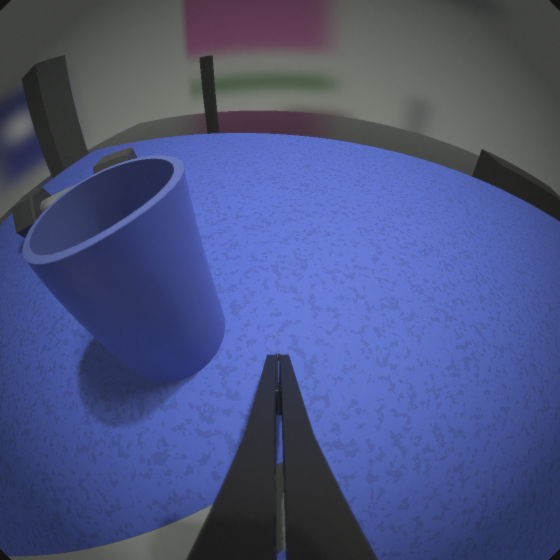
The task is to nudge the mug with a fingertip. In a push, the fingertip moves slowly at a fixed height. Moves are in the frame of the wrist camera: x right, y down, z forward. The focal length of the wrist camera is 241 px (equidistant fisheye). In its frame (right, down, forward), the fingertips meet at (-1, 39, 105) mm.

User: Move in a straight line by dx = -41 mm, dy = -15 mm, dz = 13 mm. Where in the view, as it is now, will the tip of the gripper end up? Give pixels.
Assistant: (198, 326)

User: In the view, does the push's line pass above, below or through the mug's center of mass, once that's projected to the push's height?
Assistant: Through it

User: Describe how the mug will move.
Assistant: It slides along with almost no turn.
